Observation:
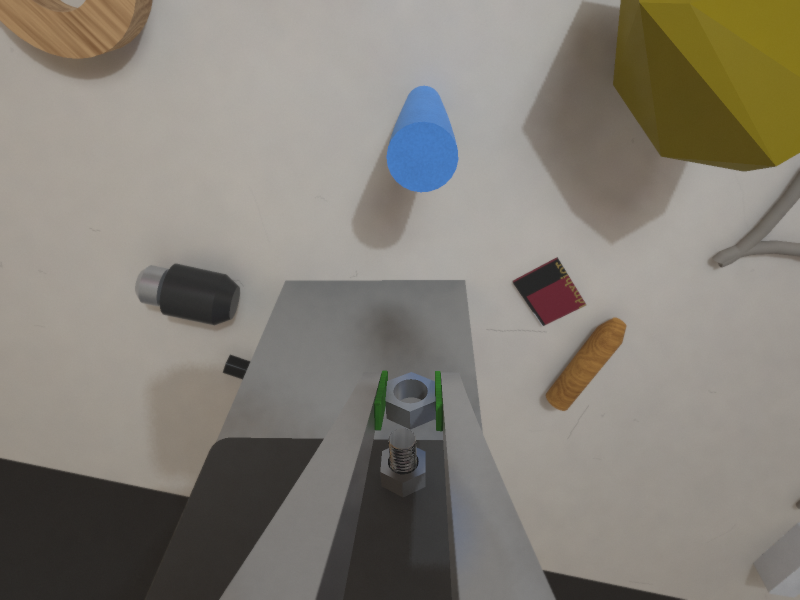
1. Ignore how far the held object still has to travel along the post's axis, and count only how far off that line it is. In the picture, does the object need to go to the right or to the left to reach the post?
It needs to go to the left.

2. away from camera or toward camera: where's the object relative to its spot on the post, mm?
away from camera, 0.7 mm

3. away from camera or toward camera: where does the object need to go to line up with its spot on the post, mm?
toward camera, 0.7 mm

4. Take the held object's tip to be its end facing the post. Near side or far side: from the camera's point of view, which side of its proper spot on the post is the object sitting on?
Far side
